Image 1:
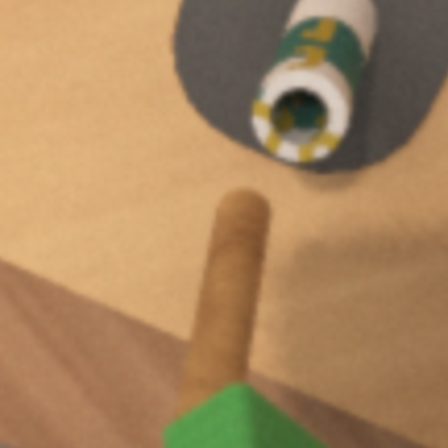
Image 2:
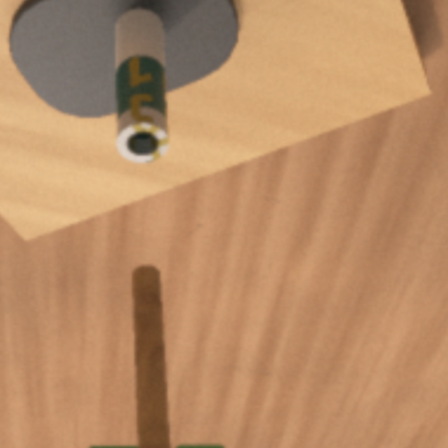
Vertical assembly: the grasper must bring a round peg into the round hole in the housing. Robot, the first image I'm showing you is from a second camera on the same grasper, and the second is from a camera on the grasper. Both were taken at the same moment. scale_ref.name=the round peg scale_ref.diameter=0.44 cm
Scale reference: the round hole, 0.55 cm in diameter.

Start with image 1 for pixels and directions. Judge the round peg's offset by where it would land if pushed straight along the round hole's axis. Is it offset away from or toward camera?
Toward
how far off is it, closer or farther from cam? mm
closer, 1.0 mm
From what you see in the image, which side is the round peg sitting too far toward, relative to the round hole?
The left
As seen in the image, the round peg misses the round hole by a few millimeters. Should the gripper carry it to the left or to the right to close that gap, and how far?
To the right, 1.5 mm
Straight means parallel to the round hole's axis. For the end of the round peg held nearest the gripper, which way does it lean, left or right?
right
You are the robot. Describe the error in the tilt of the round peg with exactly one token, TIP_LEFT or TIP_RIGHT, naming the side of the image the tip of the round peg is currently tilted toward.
TIP_LEFT
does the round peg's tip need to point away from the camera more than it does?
yes
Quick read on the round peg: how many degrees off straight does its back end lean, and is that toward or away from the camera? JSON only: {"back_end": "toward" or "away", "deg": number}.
{"back_end": "away", "deg": 4}
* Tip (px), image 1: (243, 213)
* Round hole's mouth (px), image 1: (299, 116)
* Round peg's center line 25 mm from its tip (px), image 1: (212, 388)
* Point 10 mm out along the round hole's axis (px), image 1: (284, 157)
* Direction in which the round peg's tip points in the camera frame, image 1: [0.17, -0.62, 0.76]
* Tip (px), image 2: (146, 275)
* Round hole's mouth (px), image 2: (142, 143)
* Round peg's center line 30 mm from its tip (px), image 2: (153, 433)
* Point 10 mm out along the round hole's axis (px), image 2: (144, 189)
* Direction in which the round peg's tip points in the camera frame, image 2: [-0.04, -0.80, 0.60]
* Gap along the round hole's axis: 25.8 mm
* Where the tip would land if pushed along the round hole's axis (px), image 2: (142, 151)
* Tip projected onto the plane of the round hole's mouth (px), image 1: (287, 101)
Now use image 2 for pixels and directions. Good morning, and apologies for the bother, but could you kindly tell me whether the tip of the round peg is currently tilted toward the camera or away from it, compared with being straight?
Away
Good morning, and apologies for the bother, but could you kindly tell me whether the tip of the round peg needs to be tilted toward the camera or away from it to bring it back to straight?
Toward
